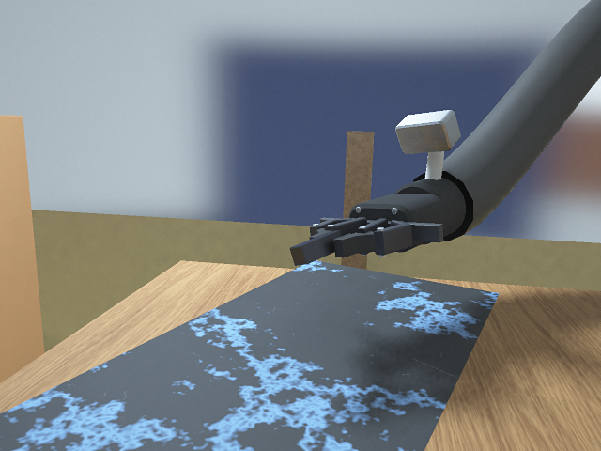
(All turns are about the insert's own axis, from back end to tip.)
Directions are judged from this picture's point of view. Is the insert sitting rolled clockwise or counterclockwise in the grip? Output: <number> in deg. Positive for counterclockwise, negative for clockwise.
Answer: +12

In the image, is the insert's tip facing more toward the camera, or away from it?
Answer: Toward

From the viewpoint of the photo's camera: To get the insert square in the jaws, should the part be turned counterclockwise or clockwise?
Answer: Clockwise
